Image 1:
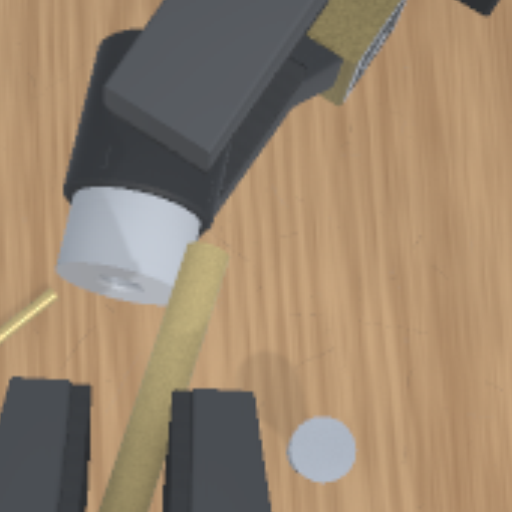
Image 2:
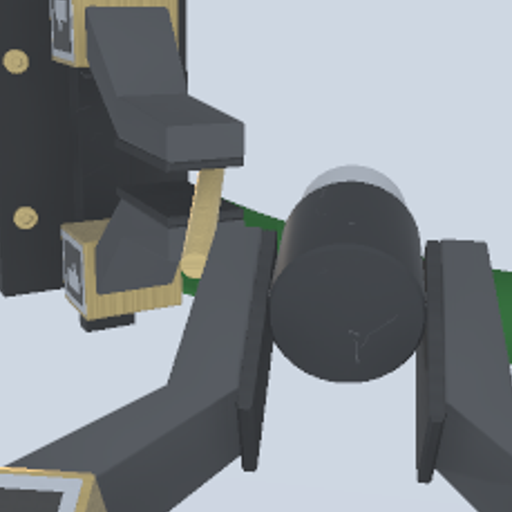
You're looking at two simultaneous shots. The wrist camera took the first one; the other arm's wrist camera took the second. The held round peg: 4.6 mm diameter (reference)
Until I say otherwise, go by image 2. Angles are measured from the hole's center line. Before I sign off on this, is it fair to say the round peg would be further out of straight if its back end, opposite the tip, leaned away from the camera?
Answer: No

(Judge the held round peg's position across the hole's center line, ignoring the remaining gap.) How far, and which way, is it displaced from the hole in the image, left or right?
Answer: 21 mm left

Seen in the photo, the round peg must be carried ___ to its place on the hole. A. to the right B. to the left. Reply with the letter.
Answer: A

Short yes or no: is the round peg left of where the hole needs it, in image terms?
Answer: Yes

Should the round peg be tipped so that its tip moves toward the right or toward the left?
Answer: Its tip should move toward the left.

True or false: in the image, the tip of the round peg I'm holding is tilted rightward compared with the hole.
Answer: True

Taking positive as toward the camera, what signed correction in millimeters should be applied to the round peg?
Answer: +14 mm

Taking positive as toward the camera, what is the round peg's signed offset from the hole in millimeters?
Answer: -14 mm
